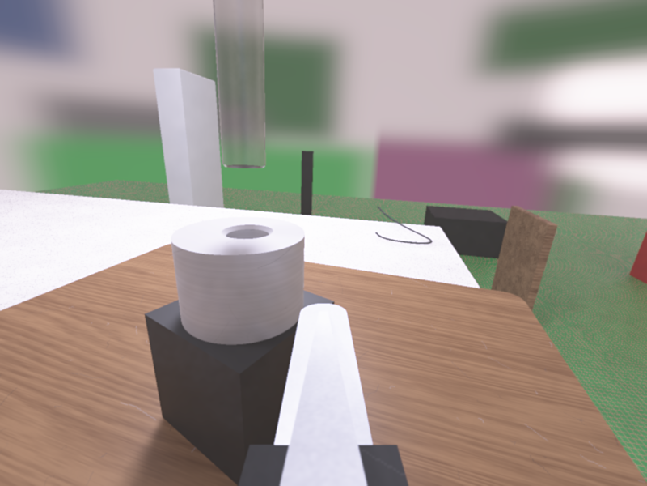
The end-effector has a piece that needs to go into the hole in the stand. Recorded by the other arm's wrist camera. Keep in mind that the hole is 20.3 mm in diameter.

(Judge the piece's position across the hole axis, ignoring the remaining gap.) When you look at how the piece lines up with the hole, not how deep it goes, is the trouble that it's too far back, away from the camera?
Yes
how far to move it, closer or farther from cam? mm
closer, 5.5 mm
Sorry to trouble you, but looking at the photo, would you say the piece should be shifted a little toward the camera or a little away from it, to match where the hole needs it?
toward
